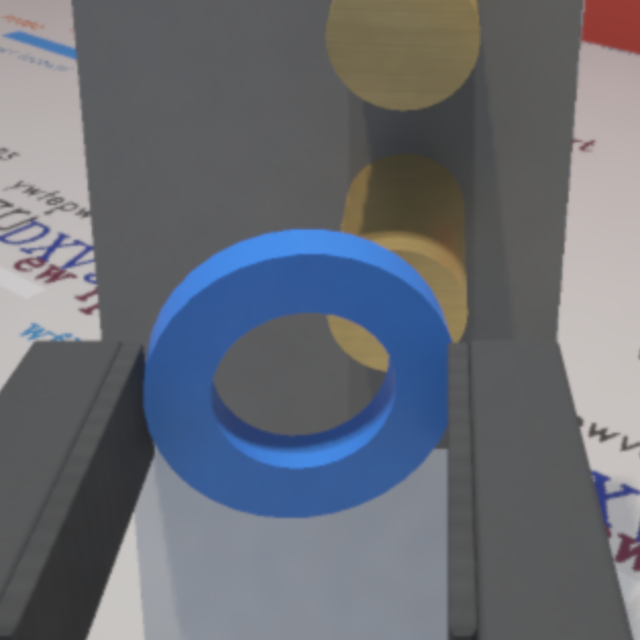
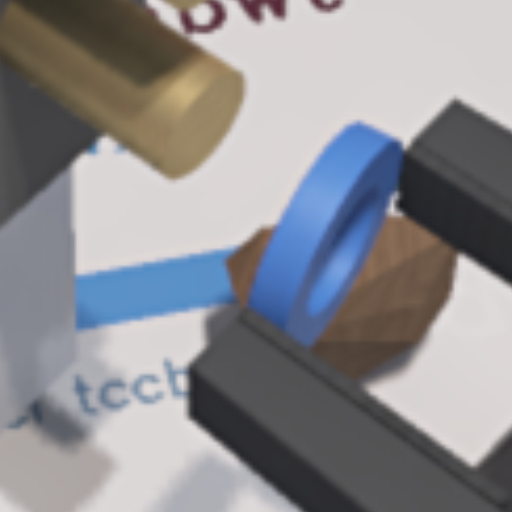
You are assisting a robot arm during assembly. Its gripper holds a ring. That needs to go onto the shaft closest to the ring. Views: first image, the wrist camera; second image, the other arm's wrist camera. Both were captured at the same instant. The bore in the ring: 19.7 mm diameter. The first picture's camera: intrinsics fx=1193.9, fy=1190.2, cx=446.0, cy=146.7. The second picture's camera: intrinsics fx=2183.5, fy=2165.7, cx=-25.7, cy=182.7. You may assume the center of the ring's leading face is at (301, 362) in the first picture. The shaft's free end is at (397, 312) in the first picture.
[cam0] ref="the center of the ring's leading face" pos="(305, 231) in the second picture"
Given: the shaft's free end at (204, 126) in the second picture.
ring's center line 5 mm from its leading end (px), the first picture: (304, 387)
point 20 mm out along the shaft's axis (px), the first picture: (390, 397)
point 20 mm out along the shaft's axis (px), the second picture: (313, 200)
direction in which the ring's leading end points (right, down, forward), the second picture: [-0.83, -0.43, 0.35]
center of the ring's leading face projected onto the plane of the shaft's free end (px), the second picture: (161, 132)
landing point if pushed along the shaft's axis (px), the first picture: (323, 256)
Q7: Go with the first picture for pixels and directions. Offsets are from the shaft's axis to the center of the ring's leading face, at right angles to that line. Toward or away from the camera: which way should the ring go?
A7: Away from the camera
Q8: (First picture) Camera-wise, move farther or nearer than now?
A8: Farther
